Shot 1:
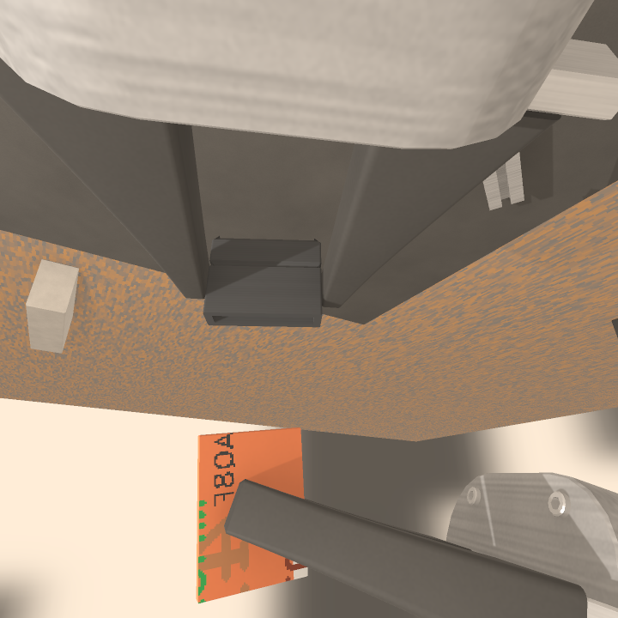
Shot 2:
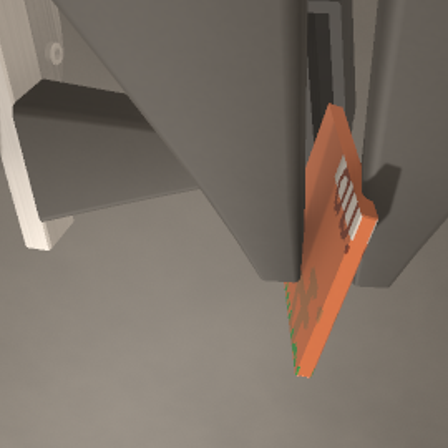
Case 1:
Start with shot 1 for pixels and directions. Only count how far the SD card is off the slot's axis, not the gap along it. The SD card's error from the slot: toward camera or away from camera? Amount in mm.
Away from camera, 1.2 mm.
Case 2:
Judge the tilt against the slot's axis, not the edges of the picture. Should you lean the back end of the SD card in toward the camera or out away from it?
toward
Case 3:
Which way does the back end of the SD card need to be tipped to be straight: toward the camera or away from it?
The back end needs to be tipped toward the camera.
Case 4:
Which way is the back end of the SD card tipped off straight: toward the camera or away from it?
The back end is tipped away from the camera.
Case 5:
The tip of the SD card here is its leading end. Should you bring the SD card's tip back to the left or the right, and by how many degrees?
The right, 5°
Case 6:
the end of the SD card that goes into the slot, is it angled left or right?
left
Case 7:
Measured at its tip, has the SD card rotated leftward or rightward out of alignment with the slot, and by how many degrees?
Leftward, 5°
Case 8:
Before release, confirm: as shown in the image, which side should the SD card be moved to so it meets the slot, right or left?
Right
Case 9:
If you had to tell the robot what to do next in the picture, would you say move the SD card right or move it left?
I'd say move it right.
